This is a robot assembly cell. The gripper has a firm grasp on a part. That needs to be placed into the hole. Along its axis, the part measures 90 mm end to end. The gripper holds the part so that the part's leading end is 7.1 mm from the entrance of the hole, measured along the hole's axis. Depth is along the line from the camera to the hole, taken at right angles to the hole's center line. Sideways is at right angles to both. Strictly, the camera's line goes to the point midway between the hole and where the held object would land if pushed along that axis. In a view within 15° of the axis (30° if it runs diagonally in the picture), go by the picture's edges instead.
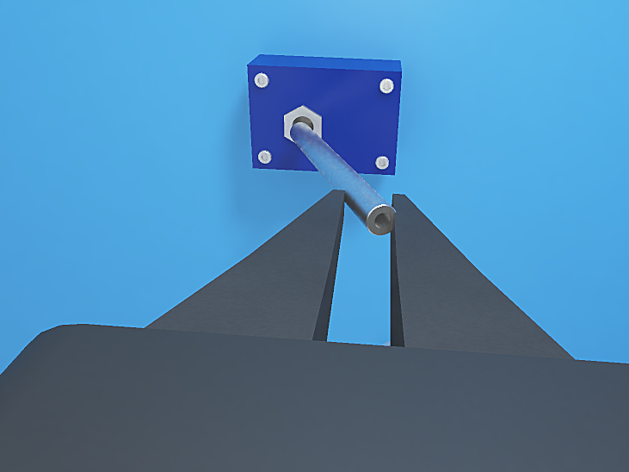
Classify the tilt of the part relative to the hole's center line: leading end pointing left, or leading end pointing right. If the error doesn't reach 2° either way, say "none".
Left
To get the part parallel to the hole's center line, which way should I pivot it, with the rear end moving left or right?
Left
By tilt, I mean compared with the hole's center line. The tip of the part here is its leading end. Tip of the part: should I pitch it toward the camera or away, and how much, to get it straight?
Toward, 12.3°
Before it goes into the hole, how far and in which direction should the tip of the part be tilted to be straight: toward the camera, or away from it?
12.3° toward the camera
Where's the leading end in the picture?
(300, 132)
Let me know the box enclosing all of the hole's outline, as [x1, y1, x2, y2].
[291, 116, 313, 137]
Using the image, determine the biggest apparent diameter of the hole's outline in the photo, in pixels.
22 px
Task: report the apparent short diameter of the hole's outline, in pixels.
21 px
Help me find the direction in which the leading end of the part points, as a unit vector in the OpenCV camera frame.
[-0.31, -0.37, 0.87]
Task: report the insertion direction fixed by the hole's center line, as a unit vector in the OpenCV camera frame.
[0.04, -0.44, 0.90]
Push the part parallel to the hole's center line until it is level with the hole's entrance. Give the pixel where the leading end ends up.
(302, 127)
